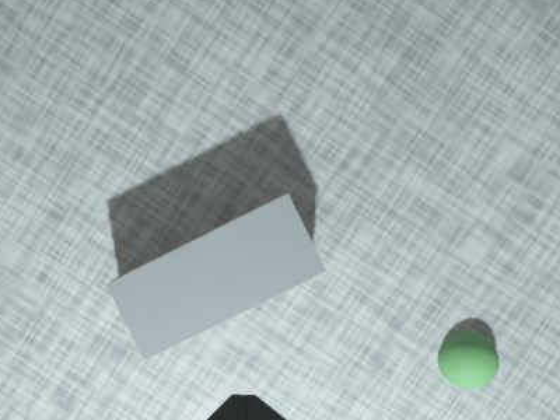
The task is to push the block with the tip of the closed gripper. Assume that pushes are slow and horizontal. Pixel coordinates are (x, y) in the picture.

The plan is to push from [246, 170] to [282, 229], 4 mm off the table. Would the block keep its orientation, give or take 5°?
No
